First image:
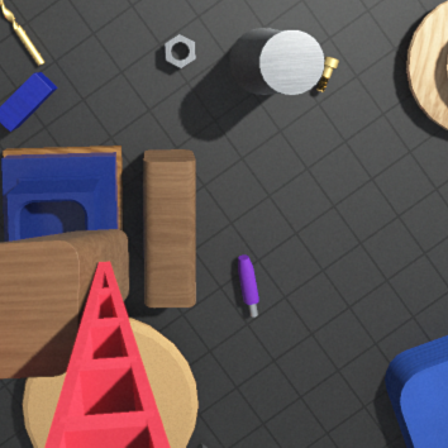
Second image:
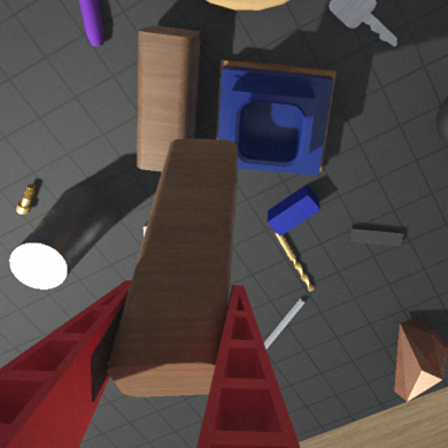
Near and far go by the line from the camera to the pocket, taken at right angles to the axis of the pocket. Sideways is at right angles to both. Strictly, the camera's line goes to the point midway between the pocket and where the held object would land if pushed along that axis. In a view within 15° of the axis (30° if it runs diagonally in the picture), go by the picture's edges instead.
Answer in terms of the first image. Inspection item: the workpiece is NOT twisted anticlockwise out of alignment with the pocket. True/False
False

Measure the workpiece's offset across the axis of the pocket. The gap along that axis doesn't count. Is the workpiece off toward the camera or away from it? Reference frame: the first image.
toward

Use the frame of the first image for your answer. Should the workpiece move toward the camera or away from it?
away

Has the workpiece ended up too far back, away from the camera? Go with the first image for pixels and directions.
No

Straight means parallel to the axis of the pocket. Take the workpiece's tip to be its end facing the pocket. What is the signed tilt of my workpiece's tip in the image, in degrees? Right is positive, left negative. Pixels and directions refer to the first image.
13°

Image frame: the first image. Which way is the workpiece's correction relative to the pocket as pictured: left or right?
Left

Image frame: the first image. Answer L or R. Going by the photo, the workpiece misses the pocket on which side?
R

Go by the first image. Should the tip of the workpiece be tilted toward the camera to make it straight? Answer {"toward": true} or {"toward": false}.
{"toward": true}

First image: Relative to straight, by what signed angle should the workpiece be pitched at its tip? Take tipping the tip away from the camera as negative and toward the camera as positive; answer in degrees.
+18°
